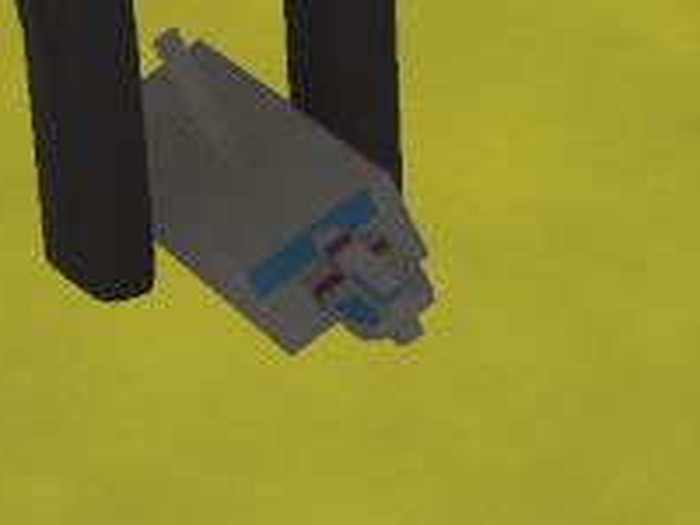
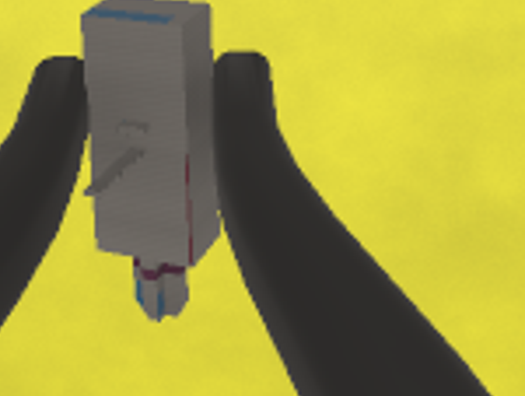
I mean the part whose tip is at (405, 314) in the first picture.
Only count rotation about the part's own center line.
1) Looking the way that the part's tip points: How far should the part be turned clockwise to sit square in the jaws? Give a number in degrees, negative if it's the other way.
-22.9

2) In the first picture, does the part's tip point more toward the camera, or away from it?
toward

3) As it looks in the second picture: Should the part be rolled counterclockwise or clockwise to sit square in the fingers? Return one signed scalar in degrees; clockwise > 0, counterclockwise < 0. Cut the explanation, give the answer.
-22.9
